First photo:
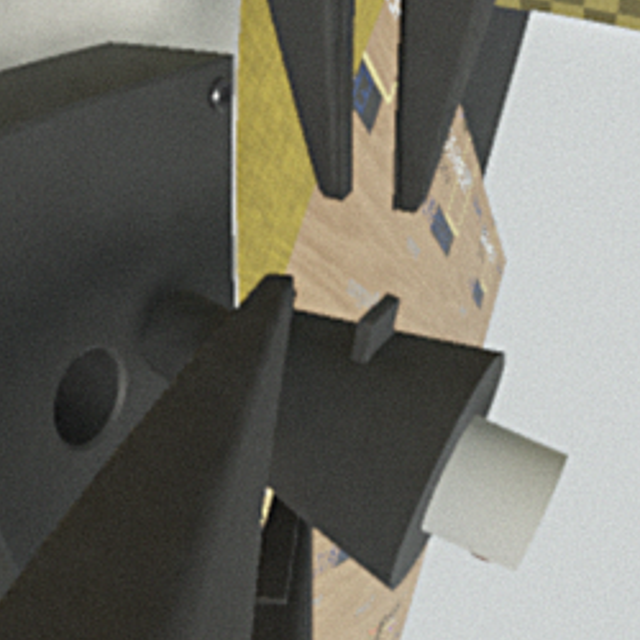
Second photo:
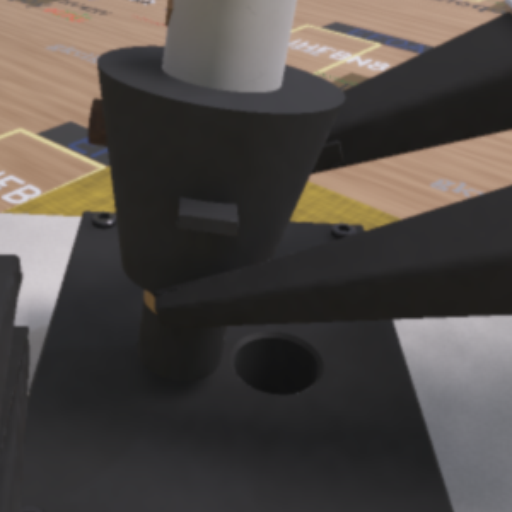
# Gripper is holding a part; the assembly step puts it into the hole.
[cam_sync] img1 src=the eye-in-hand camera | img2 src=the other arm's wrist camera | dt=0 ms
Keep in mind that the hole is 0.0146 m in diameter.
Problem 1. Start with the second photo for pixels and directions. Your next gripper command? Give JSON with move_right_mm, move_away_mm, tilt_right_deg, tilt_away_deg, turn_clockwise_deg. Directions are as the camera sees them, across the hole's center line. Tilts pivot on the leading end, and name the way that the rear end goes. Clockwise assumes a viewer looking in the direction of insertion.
{"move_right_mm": 16.5, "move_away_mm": 4.2, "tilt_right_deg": -5, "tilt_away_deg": -7, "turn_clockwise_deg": 0}
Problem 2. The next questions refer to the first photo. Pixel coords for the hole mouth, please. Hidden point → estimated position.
x=91, y=398
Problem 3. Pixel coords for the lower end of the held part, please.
x=170, y=329
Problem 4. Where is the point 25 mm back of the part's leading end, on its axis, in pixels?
x=305, y=401
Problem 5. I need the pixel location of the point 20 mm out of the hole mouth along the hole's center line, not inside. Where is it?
x=205, y=446
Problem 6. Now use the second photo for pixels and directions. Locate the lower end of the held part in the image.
x=178, y=356
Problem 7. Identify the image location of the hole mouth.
x=276, y=361
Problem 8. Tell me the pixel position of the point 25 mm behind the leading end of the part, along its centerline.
x=199, y=220
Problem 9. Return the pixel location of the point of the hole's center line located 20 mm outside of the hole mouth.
x=288, y=264
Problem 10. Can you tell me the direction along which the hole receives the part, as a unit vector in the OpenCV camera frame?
[-0.05, 0.87, 0.49]
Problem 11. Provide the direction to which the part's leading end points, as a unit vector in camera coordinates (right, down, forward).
[-0.14, 0.91, 0.38]
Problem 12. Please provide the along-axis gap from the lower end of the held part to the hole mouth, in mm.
2.7
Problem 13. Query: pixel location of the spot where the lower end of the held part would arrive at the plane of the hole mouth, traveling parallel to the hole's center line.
x=178, y=368
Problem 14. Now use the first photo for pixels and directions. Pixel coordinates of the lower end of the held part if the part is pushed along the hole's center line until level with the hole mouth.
x=157, y=324
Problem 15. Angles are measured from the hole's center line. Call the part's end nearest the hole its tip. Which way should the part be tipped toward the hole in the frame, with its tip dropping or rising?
dropping
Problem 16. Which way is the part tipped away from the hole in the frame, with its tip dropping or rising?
rising
